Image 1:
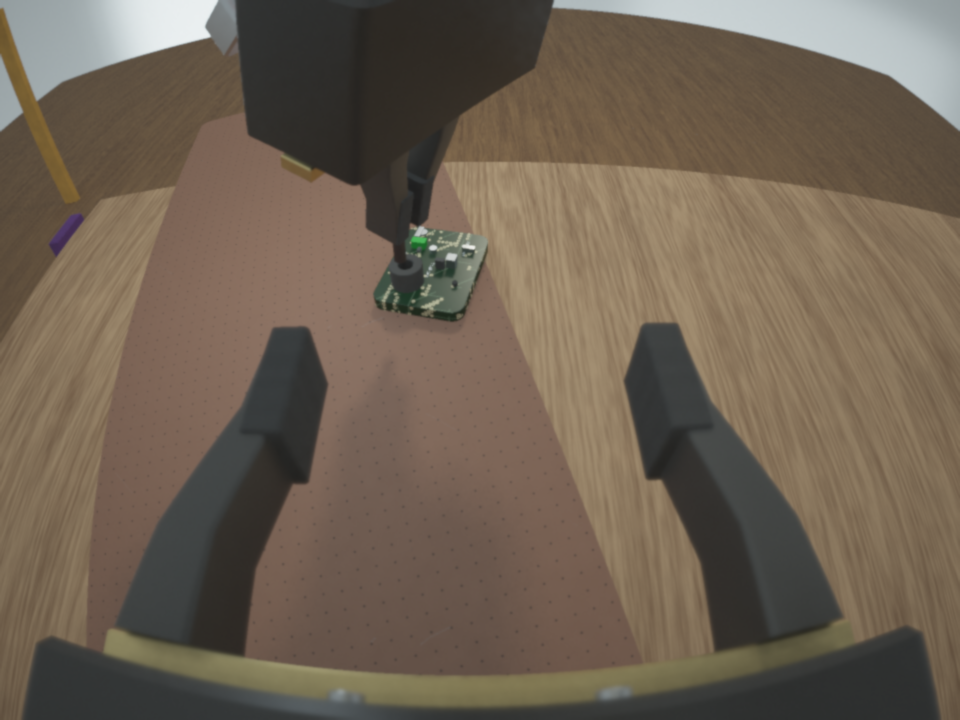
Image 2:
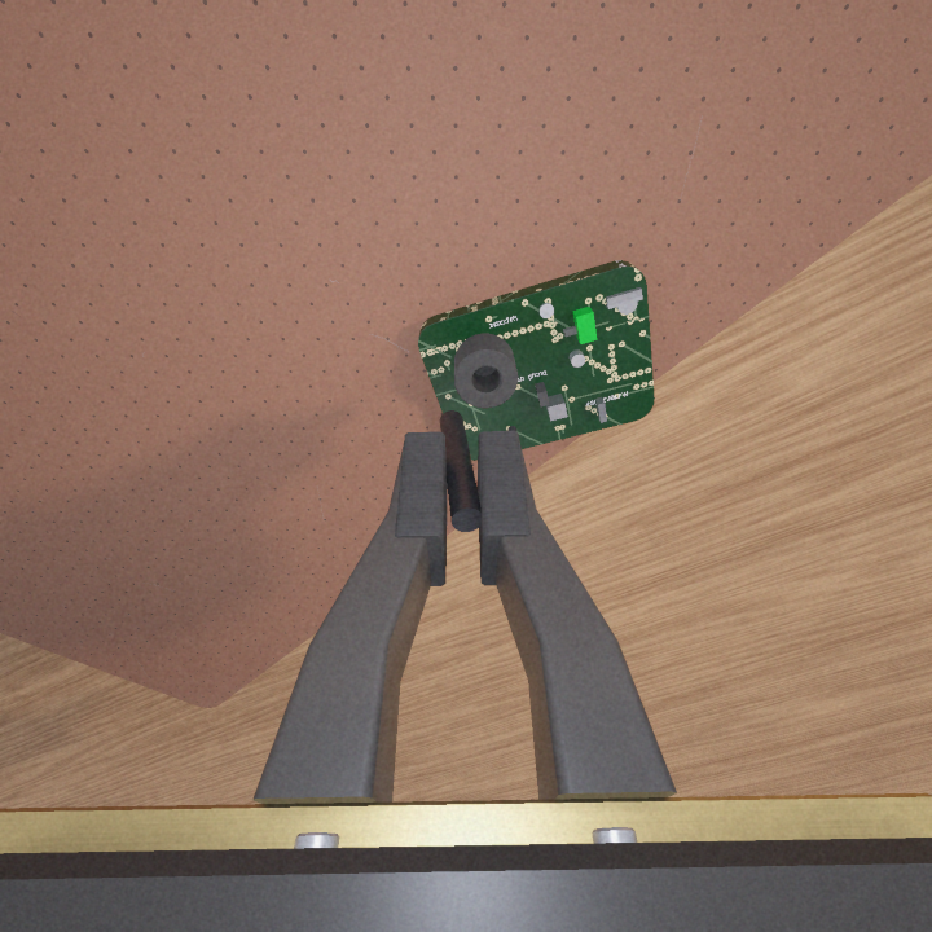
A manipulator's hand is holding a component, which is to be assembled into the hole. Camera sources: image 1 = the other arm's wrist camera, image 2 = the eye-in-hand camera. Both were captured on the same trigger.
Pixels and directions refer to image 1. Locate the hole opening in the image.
(405, 264)
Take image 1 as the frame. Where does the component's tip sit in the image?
(400, 259)
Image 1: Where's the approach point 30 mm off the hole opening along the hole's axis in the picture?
(399, 222)
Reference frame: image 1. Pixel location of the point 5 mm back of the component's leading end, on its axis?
(399, 252)
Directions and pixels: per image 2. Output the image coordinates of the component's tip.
(451, 420)
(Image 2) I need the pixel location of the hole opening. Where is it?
(486, 380)
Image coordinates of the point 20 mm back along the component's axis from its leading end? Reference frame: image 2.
(457, 458)
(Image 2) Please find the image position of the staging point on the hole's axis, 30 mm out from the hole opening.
(492, 432)
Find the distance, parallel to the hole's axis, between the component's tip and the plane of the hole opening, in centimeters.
1.38 cm
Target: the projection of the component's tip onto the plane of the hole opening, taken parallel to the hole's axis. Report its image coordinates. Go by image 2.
(451, 398)
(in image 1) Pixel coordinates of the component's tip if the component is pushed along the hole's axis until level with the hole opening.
(403, 278)
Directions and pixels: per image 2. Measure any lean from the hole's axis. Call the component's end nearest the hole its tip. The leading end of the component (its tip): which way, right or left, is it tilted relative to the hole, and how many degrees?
Left, 5°
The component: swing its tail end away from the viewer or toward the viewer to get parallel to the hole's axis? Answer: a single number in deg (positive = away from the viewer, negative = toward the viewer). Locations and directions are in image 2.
1
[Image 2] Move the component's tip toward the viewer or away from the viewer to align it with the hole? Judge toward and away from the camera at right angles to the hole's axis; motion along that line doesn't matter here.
toward
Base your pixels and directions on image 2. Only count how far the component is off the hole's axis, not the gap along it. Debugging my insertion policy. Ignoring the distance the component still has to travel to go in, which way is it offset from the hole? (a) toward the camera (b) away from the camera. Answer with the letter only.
b
